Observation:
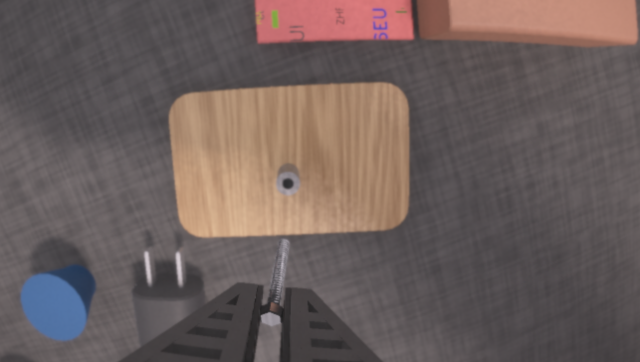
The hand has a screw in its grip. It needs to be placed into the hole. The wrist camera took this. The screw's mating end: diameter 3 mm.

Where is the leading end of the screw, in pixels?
[284, 242]
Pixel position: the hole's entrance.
[287, 183]
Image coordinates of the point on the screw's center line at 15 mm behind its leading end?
[276, 285]
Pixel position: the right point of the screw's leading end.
[289, 243]
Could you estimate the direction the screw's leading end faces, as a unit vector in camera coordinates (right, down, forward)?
[0.17, -0.57, 0.81]
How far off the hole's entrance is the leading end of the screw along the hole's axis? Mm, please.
Can't tell exactly when looking along the axis: about 38 to 54 mm. A look from the side would help.
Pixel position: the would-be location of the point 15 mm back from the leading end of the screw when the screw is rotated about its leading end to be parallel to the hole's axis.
[282, 265]
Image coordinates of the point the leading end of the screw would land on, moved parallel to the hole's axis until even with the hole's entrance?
[286, 198]
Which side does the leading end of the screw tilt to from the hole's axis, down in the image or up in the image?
up
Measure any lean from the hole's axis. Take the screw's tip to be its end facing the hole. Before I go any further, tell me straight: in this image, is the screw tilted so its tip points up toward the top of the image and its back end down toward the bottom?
Yes
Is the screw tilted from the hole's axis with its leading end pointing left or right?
right
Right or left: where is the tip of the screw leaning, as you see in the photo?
right
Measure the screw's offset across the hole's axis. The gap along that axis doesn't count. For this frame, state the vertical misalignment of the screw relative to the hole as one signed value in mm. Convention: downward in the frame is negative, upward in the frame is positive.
-5.3 mm
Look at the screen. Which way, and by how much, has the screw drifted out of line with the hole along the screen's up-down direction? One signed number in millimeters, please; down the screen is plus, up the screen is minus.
+5.3 mm
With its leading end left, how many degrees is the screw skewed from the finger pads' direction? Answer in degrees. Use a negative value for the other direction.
-3
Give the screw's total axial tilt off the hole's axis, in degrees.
22
